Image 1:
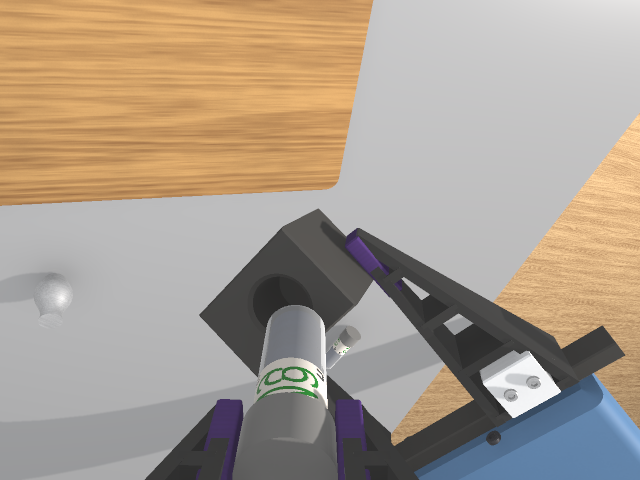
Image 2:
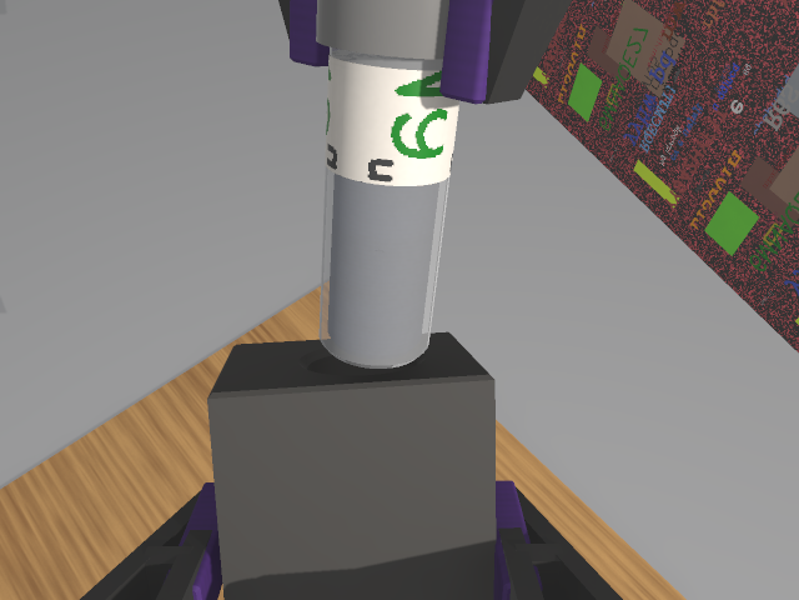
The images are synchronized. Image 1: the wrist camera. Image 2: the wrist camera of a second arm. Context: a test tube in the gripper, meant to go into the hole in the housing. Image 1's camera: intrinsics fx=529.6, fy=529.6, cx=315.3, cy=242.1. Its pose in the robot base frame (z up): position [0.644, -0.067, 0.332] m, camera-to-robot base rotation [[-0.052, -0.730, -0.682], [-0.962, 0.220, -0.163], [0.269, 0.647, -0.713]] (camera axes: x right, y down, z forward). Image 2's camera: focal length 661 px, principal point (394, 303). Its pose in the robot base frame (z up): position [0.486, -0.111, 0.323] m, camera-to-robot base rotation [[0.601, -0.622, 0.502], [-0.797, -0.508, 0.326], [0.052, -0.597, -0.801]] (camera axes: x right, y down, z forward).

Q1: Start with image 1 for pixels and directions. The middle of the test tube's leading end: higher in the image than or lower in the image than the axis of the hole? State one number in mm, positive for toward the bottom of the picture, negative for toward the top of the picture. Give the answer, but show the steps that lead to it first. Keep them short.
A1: Tip at (295, 329), hole at (279, 307)
Gap along the axis ≈ 4.2 mm
Pushed straight in, it lands at (300, 323)
Its miss has a component of 14.0 px toward the bottom of the picture
Scale that way ≈ 3.37 px/mm
Offset = 14.0 / 3.37 = 4.2 mm
Answer: 4.2
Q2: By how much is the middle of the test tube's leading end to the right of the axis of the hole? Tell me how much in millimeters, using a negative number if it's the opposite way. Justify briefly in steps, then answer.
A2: Tip at (295, 329), hole at (279, 307)
Gap along the axis ≈ 4.2 mm
Pushed straight in, it lands at (300, 323)
Its miss has a component of 20.9 px to the right
Scale that way ≈ 3.38 px/mm
Offset = 20.9 / 3.38 = 6.2 mm
Answer: 6.2
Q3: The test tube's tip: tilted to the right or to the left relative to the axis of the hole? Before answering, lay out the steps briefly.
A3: Tip at (295, 329)
50 mm back along its center line: (286, 468)
If it were straight, that would be at (210, 425)
The difference has a component of 70.2 px to the right
At about 5.08 px/mm, that's 70.2 / 5.08 = 13.8 mm
Its back end leans asin(13.8 / 50) = 16° that way, so its tip points to the left
Answer: left
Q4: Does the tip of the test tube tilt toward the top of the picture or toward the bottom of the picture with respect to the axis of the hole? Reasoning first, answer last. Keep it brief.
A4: Tip at (295, 329)
50 mm back along its center line: (286, 468)
If it were straight, that would be at (210, 425)
The difference has a component of 38.2 px toward the bottom of the picture
At about 4.85 px/mm, that's 38.2 / 4.85 = 7.9 mm
Its back end leans asin(7.9 / 50) = 9° that way, so its tip points toward the top of the picture
Answer: up
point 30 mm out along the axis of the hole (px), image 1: (234, 349)
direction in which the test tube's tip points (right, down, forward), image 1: [0.00, -0.36, 0.93]
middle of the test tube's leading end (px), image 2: (373, 341)
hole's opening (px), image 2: (362, 357)
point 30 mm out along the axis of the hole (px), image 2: (354, 161)
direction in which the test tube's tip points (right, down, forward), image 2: [-0.08, 0.89, 0.46]
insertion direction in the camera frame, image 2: [0.03, 0.98, 0.17]
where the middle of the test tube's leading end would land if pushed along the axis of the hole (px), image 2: (374, 369)
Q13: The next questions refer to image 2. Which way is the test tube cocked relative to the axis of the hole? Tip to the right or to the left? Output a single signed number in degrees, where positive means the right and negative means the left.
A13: -6
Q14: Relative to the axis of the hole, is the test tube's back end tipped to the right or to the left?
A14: right
